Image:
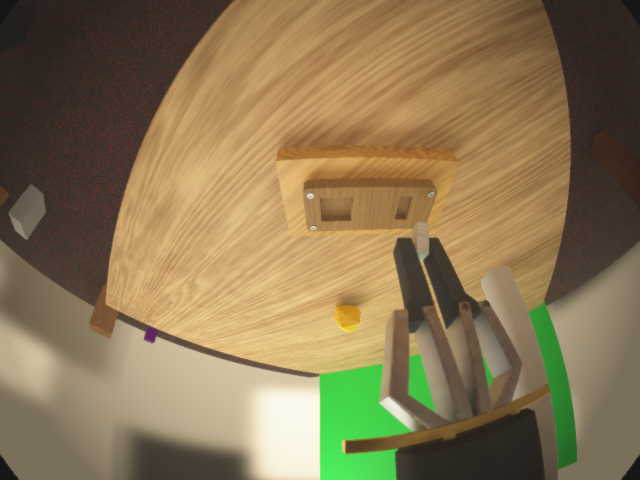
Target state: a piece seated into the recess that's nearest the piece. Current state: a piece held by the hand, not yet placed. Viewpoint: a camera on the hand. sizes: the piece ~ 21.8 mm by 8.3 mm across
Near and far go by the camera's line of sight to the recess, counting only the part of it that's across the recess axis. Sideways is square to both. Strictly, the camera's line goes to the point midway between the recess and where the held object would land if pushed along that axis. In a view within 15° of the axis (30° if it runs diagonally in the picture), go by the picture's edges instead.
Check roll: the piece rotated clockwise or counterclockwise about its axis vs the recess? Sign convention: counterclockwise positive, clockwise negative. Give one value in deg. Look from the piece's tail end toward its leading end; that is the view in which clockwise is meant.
-3
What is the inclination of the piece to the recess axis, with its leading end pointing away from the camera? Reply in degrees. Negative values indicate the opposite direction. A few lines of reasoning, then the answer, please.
Leading end at (417, 229)
10 mm back along its center line: (417, 242)
If it were straight, that would be at (421, 240)
The difference has a component of 1.0 px farther from the camera
At about 0.88 px/mm, that's 1.0 / 0.88 = 1.1 mm
Its tail end leans asin(1.1 / 10) = 6° that way, so its leading end points closer to the camera
Answer: -6
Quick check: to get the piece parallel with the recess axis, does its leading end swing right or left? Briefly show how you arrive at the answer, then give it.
Leading end at (417, 229)
10 mm back along its center line: (417, 242)
If it were straight, that would be at (421, 240)
The difference has a component of 4.5 px left
At about 1.46 px/mm, that's 4.5 / 1.46 = 3.1 mm
Its tail end leans asin(3.1 / 10) = 18° that way, so its leading end points right
Answer: Left
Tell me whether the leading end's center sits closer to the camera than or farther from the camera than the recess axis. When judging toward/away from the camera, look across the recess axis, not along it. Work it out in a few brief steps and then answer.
Leading end at (417, 229), recess at (403, 208)
Gap along the axis ≈ 26.5 mm
Pushed straight in, it lands at (408, 204)
Its miss has a component of 2.8 px closer to the camera
Scale that way ≈ 0.91 px/mm
Offset = 2.8 / 0.91 = 3.1 mm
Answer: Closer
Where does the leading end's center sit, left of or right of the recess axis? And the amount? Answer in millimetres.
Right, 4.5 mm
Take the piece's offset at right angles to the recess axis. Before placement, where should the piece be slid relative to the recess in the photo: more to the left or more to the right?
It should be slid more to the left.
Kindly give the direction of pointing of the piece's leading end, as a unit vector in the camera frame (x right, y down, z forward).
[0.21, -0.88, 0.42]
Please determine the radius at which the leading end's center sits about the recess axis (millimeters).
5.5 mm
